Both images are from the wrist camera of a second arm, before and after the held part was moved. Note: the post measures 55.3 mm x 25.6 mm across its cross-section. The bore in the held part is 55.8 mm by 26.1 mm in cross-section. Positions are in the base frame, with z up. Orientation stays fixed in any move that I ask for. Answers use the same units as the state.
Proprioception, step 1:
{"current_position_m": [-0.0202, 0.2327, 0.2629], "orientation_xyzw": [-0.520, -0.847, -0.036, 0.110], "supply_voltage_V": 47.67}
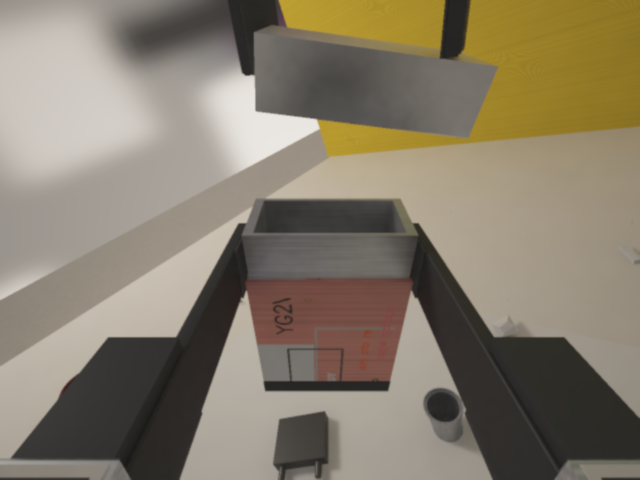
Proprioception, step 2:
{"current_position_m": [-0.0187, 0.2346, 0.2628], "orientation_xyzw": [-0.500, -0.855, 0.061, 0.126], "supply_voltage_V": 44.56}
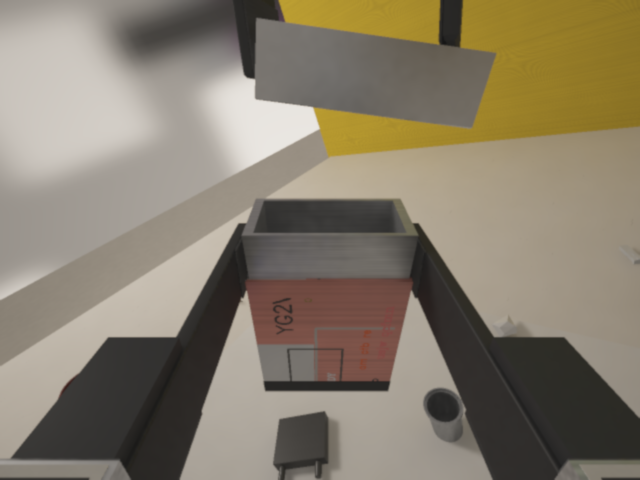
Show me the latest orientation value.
[-0.500, -0.855, 0.061, 0.126]
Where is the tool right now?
[-0.0187, 0.2346, 0.2628]
